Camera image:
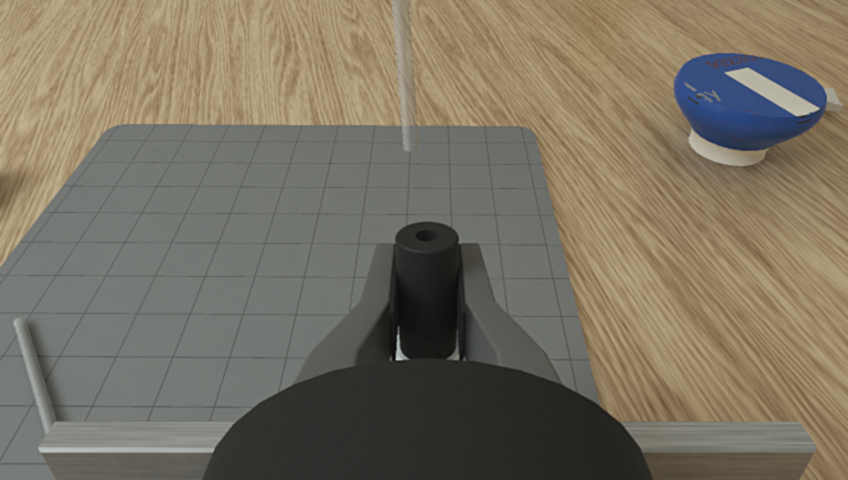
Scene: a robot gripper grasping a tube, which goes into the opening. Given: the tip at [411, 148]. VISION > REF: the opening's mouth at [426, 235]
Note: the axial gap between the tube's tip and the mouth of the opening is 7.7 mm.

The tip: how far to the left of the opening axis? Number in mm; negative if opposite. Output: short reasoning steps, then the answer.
Tip at [411, 148], opening at [426, 235]
Gap along the axis ≈ 7.7 mm
Pushed straight in, it lands at [412, 175]
Its miss has a component of 13.5 px left
Scale that way ≈ 4.04 px/mm
Offset = 13.5 / 4.04 = 3.3 mm
=> 3.3
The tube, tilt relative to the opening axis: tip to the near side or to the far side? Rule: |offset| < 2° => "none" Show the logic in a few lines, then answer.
Tip at [411, 148]
30 mm back along its center line: [402, 30]
If it were straight, that would be at [408, 31]
The difference has a component of 1.6 px to the far side
At about 0.77 px/mm, that's 1.6 / 0.77 = 2.1 mm
Its rear end leans asin(2.1 / 30) = 4° that way, so its tip points to the near side
=> Near side
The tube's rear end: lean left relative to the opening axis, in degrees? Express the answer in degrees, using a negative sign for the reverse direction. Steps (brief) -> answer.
Tip at [411, 148]
30 mm back along its center line: [402, 30]
If it were straight, that would be at [408, 31]
The difference has a component of 6.4 px left
At about 4.12 px/mm, that's 6.4 / 4.12 = 1.6 mm
Its rear end leans asin(1.6 / 30) = 3° that way, so its tip points right
=> 3
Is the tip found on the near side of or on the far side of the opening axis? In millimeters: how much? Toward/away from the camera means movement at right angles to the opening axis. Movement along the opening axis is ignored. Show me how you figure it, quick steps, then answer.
Tip at [411, 148], opening at [426, 235]
Gap along the axis ≈ 7.7 mm
Pushed straight in, it lands at [412, 175]
Its miss has a component of 59.7 px to the far side
Scale that way ≈ 1.77 px/mm
Offset = 59.7 / 1.77 = 33.7 mm
=> Far side, 33.7 mm
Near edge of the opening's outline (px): [427, 241]
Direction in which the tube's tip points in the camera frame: [0.06, 0.90, 0.44]
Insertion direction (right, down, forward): [0.01, 0.87, 0.50]
